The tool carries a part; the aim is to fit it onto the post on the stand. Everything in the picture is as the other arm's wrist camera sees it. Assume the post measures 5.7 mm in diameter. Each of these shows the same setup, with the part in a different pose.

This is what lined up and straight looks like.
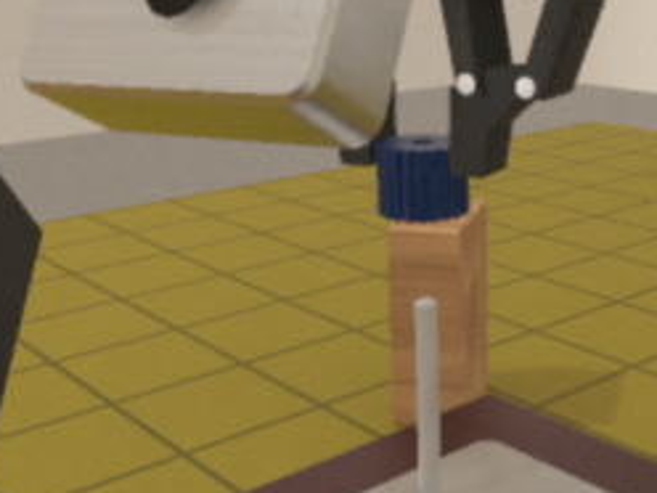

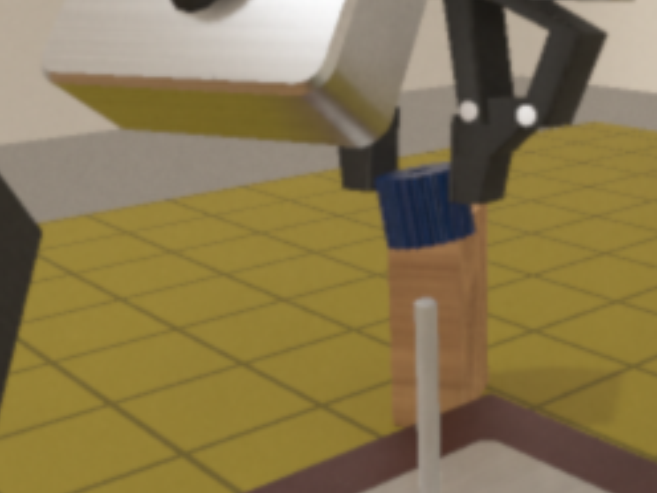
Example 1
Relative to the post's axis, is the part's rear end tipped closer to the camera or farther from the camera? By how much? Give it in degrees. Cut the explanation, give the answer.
5° farther
